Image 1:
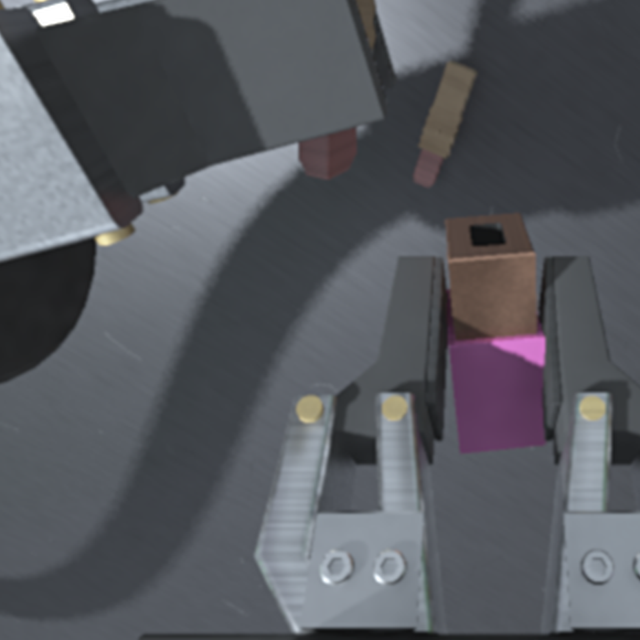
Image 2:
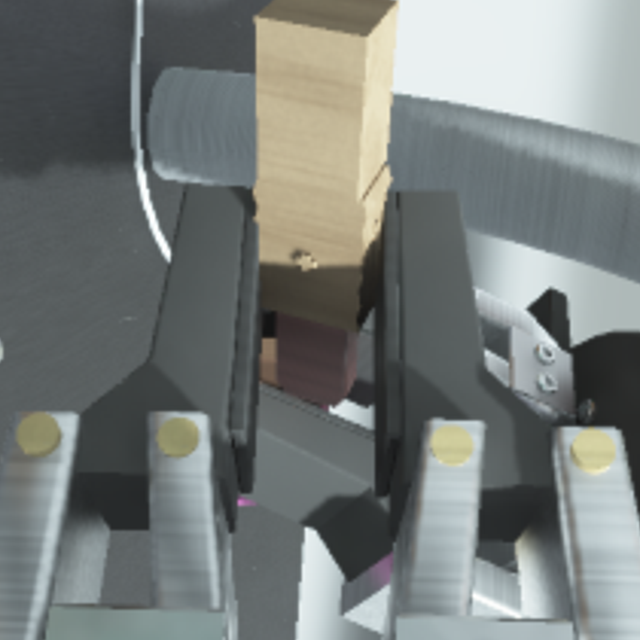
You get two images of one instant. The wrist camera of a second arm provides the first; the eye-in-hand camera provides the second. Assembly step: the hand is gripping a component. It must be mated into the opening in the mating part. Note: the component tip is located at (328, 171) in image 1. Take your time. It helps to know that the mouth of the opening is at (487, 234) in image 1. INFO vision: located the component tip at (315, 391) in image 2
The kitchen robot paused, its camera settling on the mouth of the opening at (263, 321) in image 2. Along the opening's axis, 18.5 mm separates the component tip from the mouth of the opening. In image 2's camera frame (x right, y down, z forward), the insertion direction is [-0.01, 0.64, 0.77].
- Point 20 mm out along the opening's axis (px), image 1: (481, 137)
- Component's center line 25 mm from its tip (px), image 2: (320, 254)
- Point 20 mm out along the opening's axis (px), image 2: (260, 245)
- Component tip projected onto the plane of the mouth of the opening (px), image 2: (313, 457)
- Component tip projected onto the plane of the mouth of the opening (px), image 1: (347, 265)
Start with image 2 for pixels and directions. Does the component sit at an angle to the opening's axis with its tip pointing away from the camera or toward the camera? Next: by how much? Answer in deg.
Toward, 10°
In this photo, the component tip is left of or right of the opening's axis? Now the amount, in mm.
Right, 8.3 mm
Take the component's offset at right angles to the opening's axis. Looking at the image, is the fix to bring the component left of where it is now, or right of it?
The fix is to bring it left.
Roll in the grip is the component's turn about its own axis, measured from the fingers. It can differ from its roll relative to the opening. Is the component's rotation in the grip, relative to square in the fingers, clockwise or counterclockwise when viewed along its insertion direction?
Clockwise
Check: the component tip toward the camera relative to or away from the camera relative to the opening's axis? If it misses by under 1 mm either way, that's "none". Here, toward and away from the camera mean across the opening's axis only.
Toward
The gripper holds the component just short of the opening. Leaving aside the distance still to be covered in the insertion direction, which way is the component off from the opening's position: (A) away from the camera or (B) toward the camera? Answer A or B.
B
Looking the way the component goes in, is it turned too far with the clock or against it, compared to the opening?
With it
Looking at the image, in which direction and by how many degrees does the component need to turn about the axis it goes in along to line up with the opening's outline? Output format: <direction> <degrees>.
counterclockwise 20
